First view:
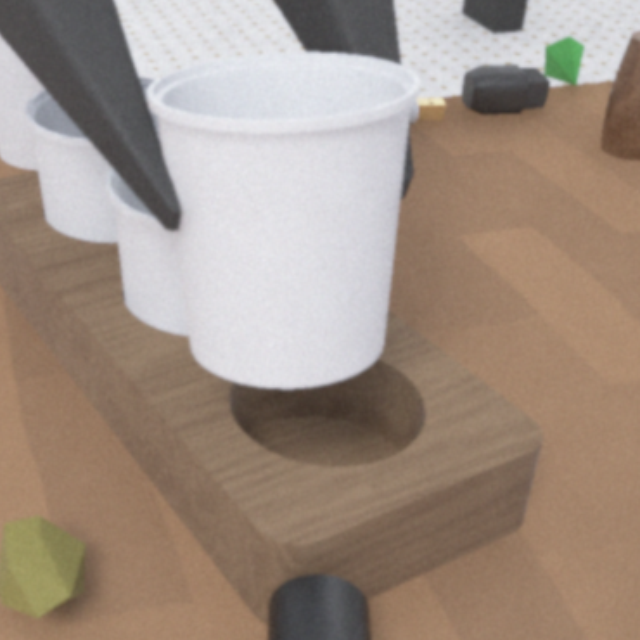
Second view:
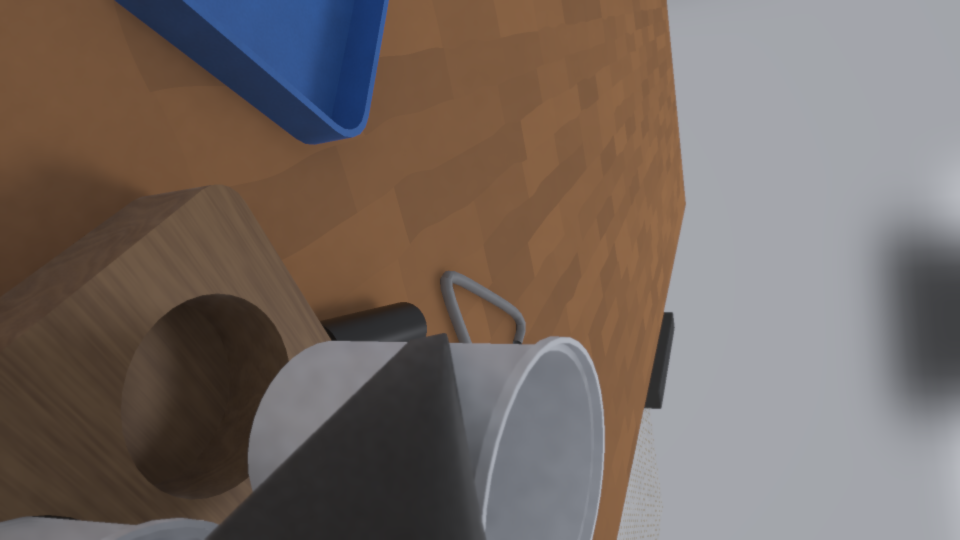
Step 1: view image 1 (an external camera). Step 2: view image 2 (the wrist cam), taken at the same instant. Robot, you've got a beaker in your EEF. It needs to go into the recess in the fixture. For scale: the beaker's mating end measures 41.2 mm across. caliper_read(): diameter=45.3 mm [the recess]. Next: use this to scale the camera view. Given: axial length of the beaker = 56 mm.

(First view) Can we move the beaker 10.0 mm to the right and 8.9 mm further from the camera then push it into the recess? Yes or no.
No. Swing the beaker's rear end 4° to the right and 6° nearer to the camera, pivoting on its leading end. Then make that move, and guide it straight in.
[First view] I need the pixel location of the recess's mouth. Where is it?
(326, 401)
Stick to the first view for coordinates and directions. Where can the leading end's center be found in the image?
(286, 339)
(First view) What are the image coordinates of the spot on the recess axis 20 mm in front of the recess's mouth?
(333, 330)
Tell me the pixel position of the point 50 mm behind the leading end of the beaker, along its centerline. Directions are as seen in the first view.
(282, 111)
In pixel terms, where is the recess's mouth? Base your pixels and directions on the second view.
(219, 393)
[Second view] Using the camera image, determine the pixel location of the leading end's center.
(326, 432)
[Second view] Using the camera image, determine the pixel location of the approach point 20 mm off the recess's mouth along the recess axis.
(286, 396)
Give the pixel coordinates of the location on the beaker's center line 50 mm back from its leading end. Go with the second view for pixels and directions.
(527, 479)
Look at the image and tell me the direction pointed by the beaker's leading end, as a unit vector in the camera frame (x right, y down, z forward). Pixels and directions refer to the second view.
[-0.86, -0.03, 0.52]
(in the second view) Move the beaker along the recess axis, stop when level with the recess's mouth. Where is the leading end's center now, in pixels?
(252, 426)
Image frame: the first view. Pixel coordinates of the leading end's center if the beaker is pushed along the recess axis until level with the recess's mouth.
(280, 421)
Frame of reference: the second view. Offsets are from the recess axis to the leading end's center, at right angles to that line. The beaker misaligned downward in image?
Yes
